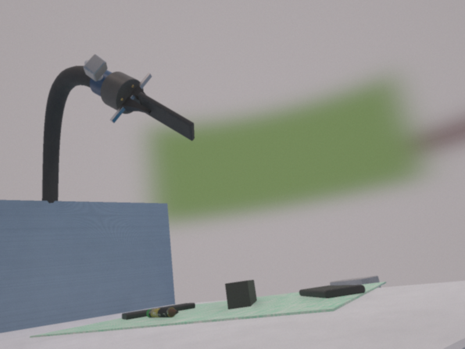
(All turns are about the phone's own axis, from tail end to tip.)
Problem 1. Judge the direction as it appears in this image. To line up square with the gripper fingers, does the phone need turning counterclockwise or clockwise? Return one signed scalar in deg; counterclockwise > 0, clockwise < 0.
+12
